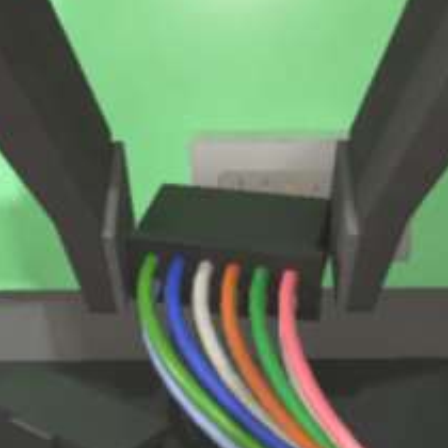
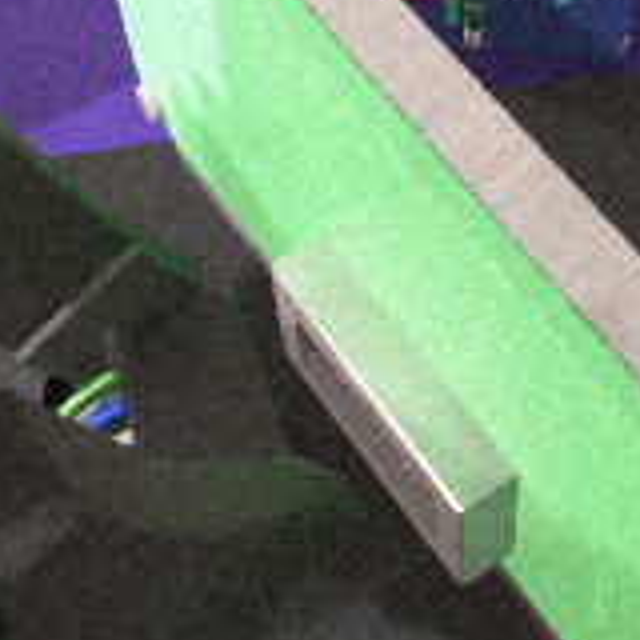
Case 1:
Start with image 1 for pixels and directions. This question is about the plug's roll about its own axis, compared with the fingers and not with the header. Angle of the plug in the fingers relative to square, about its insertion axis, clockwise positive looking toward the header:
-1.7°
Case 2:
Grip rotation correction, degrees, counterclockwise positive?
-1.7°
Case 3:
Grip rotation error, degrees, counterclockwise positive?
+1.7°
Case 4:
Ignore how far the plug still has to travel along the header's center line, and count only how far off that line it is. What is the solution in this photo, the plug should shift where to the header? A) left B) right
B
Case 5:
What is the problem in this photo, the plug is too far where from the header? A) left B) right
A
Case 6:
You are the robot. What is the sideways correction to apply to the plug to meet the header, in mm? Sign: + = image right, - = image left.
+10 mm
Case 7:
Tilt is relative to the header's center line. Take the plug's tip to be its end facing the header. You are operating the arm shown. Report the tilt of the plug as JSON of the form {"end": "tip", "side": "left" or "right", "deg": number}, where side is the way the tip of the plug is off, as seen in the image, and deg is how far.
{"end": "tip", "side": "right", "deg": 16.1}
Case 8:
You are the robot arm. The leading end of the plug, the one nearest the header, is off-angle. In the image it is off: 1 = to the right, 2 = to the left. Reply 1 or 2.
1
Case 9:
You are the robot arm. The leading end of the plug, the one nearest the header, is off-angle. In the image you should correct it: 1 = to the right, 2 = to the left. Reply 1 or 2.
2
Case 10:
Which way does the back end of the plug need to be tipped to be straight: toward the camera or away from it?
The back end needs to be tipped toward the camera.
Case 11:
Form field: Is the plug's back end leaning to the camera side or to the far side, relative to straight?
The back end leans 11.6° to the far side.
